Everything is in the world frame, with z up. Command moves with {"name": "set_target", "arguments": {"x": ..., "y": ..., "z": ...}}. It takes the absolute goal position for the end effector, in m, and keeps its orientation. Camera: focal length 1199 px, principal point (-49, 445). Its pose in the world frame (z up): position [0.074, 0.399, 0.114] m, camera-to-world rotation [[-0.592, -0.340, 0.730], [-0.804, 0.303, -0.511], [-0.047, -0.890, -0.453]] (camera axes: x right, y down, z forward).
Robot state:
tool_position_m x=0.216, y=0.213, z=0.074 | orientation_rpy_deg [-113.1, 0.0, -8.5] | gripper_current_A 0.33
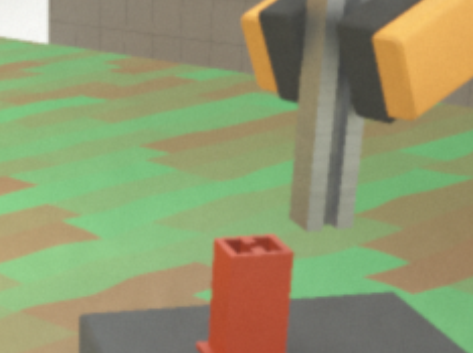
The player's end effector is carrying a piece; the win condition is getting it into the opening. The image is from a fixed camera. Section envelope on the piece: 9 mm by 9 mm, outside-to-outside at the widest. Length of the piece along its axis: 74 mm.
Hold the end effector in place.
{"name": "set_target", "arguments": {"x": 0.216, "y": 0.213, "z": 0.074}}
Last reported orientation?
[-113.1, 0.0, -8.5]
